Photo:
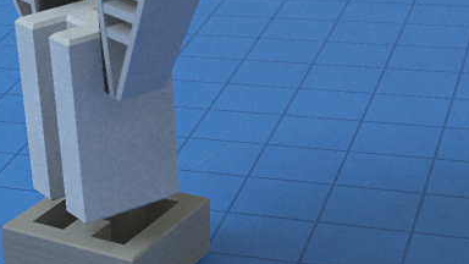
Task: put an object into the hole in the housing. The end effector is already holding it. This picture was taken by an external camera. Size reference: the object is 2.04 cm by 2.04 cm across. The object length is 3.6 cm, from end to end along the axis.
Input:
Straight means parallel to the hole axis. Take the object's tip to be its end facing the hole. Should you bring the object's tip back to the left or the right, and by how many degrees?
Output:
The left, 2.5°
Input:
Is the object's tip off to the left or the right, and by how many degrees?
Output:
The right, 2.5°
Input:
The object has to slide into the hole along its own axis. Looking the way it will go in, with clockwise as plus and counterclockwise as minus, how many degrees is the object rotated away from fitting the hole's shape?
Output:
+27.2°
